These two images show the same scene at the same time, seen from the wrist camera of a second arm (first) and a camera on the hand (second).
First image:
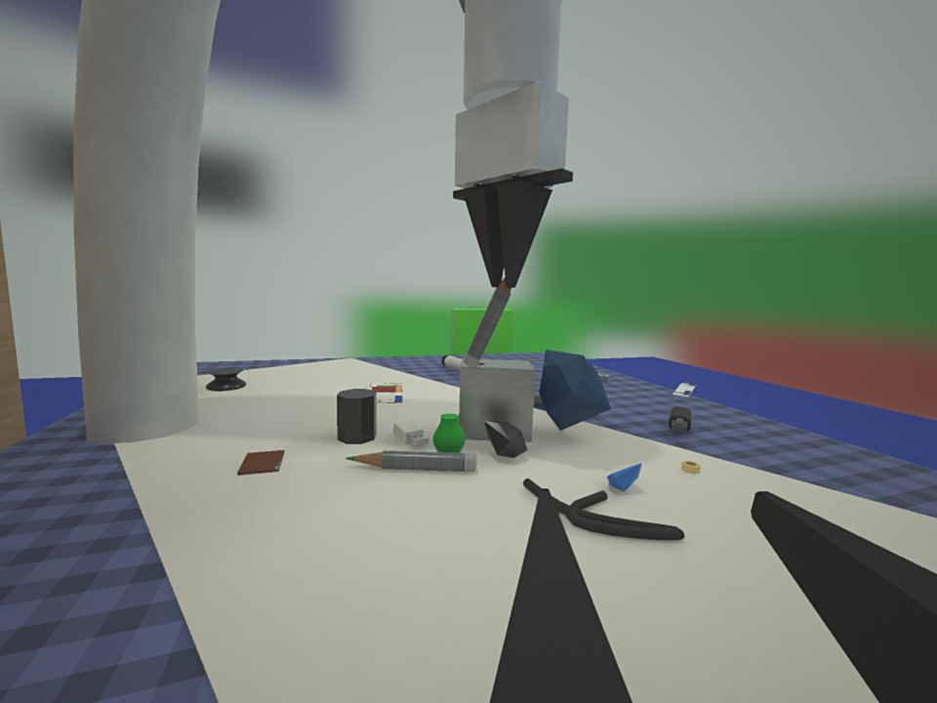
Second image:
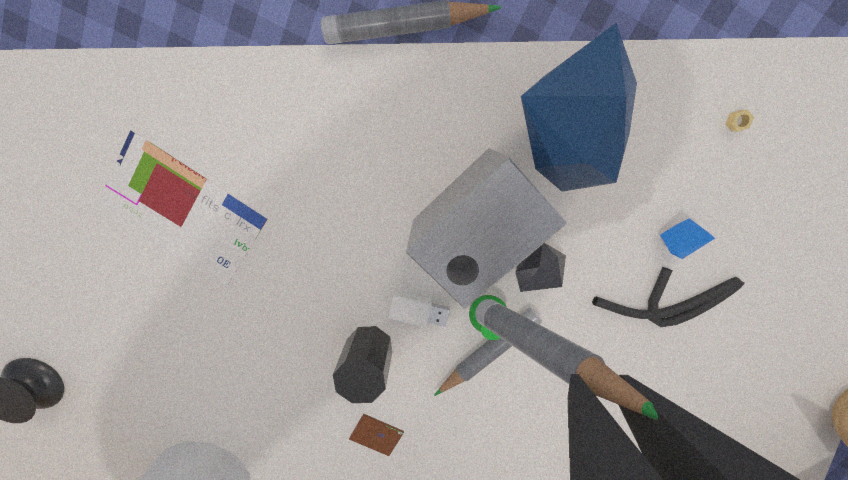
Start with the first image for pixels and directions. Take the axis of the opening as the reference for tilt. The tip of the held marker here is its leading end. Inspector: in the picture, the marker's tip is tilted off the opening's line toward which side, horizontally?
Left
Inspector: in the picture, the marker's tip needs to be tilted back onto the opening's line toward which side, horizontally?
Right
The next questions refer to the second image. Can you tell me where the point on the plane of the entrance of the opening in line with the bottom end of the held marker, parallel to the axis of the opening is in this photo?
(485, 308)
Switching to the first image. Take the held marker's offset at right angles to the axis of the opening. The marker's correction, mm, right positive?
5 mm
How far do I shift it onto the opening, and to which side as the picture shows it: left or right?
5 mm to the right
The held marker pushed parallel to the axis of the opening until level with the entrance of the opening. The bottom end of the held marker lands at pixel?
(469, 368)
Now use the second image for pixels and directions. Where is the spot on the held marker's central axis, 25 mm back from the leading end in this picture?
(518, 330)
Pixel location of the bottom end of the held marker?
(486, 311)
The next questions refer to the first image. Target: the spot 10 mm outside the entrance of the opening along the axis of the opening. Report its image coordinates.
(476, 351)
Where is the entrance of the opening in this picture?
(475, 363)
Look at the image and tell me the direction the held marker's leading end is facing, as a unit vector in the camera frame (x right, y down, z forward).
[-0.40, 0.88, 0.25]
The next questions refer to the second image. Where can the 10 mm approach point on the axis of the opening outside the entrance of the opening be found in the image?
(464, 279)
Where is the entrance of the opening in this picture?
(462, 270)
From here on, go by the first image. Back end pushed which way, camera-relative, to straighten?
Away from the camera.
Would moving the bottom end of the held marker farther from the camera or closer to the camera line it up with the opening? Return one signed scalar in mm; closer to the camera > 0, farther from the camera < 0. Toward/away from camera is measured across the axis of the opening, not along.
-21
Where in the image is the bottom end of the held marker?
(469, 364)
